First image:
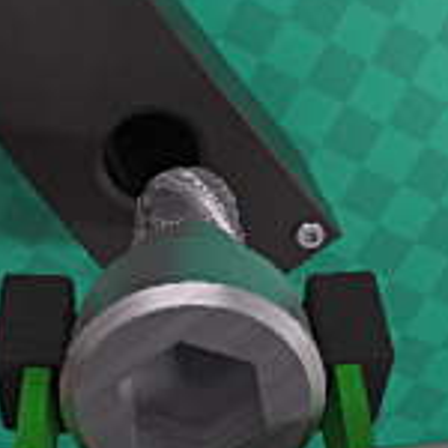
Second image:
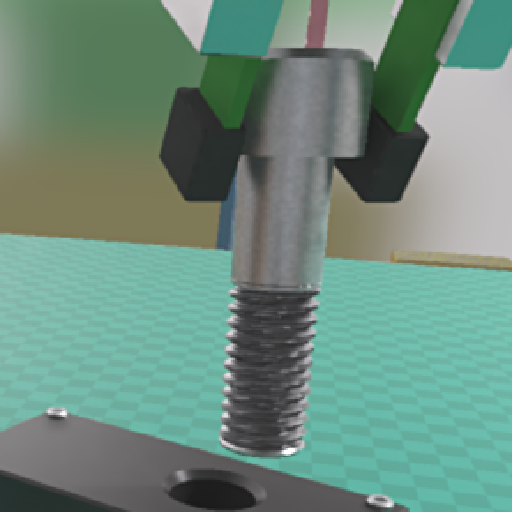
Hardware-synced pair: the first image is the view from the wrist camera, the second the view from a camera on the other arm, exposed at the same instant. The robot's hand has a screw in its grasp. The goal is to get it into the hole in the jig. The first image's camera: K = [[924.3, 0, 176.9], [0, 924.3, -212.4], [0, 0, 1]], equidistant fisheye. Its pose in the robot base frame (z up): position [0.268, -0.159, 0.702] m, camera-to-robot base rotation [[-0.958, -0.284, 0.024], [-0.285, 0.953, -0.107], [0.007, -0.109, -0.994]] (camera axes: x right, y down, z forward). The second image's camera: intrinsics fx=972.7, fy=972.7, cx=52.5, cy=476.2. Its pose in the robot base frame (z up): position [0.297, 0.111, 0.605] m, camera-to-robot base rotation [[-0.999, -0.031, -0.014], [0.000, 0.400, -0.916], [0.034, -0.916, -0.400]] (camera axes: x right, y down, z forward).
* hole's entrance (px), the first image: [151, 160]
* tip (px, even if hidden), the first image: [186, 211]
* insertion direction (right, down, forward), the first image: [-0.01, 0.11, 0.99]
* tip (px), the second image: [260, 445]
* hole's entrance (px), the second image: [213, 488]
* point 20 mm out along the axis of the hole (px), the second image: [222, 410]
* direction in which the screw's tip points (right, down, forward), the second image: [-0.01, 0.94, 0.35]
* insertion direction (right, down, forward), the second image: [-0.03, 0.92, 0.40]
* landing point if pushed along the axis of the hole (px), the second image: [254, 497]
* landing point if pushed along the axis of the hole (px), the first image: [185, 190]

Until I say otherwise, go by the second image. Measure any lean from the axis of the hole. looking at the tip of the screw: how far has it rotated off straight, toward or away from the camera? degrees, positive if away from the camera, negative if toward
-3°

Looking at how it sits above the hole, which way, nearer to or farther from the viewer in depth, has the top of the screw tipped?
Away from the viewer

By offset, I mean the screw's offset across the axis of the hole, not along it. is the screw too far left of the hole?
no

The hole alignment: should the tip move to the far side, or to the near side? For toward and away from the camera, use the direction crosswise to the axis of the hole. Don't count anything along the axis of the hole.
far side

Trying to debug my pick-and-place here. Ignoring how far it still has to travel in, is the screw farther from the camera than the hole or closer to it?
Closer

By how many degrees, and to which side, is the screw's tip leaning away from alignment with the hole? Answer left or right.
2 degrees, right

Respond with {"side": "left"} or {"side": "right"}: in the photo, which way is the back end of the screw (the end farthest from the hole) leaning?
{"side": "left"}
